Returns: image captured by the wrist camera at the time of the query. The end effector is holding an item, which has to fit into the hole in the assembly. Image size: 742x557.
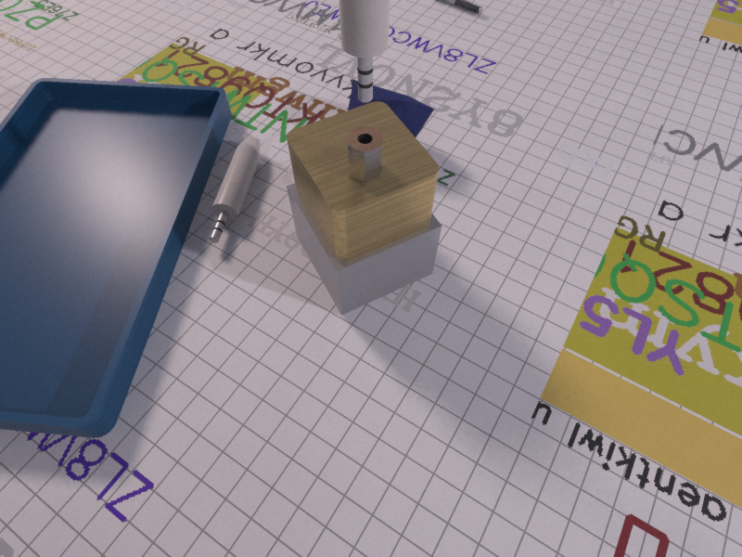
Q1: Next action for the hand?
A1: It's lined up and straight, so push it straight in.
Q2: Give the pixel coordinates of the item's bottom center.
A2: [365, 99]
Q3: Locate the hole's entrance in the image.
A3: [365, 138]
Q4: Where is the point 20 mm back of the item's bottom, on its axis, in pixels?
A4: [364, 15]
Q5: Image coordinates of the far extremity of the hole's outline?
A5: [364, 133]
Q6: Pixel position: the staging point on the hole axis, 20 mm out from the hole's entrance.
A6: [364, 68]
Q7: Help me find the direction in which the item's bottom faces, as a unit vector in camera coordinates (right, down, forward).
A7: [0.01, 0.54, 0.84]
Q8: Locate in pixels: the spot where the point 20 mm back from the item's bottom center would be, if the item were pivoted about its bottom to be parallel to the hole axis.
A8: [364, 15]
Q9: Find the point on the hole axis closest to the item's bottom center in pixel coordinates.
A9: [364, 99]
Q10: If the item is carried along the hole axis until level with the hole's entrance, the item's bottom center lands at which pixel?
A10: [365, 138]
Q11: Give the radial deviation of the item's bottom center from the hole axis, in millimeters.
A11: 0.2 mm
